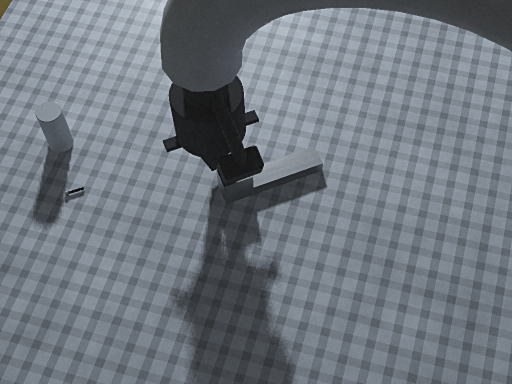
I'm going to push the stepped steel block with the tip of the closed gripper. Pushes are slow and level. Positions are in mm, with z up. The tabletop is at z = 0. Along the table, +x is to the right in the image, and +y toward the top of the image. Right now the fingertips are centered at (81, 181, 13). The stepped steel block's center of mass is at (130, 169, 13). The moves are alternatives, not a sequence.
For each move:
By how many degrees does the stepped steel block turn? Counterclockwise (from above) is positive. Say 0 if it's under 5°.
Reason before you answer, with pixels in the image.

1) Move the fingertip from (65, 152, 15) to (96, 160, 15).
Center of mass: (260, 175)
Path: (200, 188) to (229, 181)
The line of the push goes through the center of mass.
That leaves almost no lever to turn it.
Answer: 0

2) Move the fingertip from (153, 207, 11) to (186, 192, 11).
Center of mass: (260, 175)
Path: (280, 148) to (309, 158)
Looking along the push, its line passes 44 mm left of the center of mass.
Pushing on the left turns it clockwise.
Answer: -12

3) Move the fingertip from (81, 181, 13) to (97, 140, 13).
Center of mass: (260, 175)
Path: (216, 166) to (229, 198)
Looking along the push, its line passes 41 mm right of the center of mass.
Pushing on the right turns it counterclockwise.
Answer: 30

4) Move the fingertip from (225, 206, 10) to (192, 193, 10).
Center of mass: (260, 175)
Path: (343, 147) to (314, 158)
The line of the push goes through the center of mass.
That leaves almost no lever to turn it.
Answer: 0

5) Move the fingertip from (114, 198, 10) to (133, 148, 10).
Center of mass: (260, 175)
Path: (245, 155) to (262, 192)
Looking along the push, its line passes 5 mm right of the center of mass.
Pushing on the right turns it counterclockwise.
Answer: 23

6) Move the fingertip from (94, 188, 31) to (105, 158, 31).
Center of mass: (260, 175)
Path: (227, 152) to (236, 174)
Looking along the push, its line passes 28 mm right of the center of mass.
Pushing on the right turns it counterclockwise.
Answer: 16

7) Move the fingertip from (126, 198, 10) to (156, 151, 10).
Center of mass: (260, 175)
Path: (256, 155) to (283, 190)
Looking along the push, its line passes 12 mm left of the center of mass.
Pushing on the left turns it clockwise.
Answer: -44

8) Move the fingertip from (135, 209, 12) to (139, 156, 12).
Center of mass: (260, 175)
Path: (264, 145) to (268, 185)
Looking along the push, its line passes 8 mm left of the center of mass.
Pushing on the left turns it clockwise.
Answer: -26
